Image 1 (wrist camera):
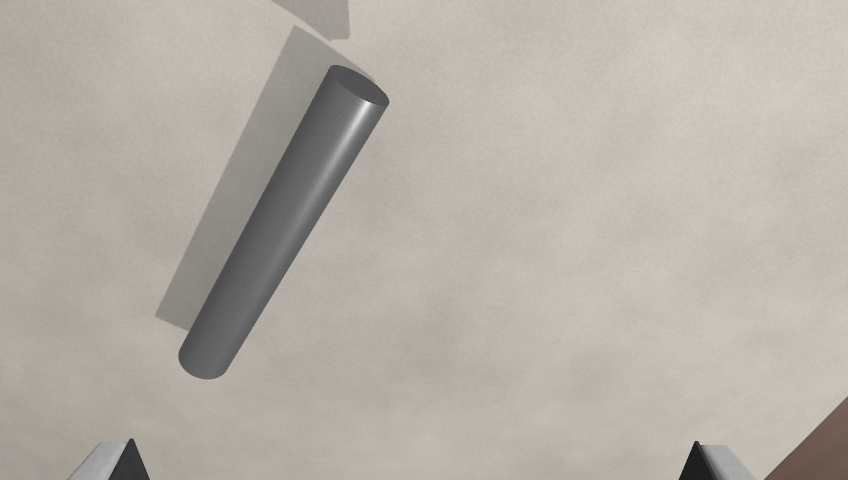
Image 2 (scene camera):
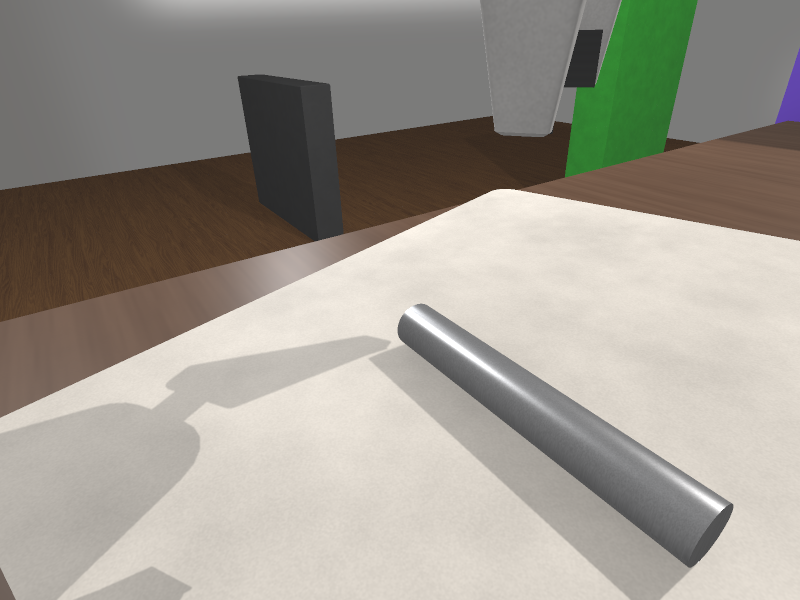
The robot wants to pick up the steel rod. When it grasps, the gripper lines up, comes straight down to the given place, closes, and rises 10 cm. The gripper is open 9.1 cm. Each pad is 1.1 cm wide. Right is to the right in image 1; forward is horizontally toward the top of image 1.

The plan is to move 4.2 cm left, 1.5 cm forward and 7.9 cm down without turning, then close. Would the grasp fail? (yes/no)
no

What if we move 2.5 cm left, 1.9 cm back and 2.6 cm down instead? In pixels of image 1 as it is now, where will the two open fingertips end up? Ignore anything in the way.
(103, 411) and (509, 413)

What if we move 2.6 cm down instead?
(196, 349) and (634, 351)
